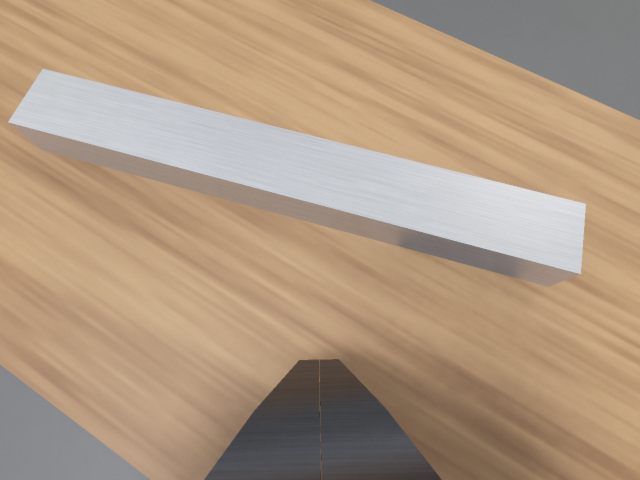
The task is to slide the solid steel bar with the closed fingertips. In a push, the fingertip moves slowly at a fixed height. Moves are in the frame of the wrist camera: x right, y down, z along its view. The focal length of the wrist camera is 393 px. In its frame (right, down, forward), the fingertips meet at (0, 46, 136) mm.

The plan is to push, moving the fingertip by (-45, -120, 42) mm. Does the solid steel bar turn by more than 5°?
Yes

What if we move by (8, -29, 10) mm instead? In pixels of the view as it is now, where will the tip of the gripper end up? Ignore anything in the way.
(342, 287)
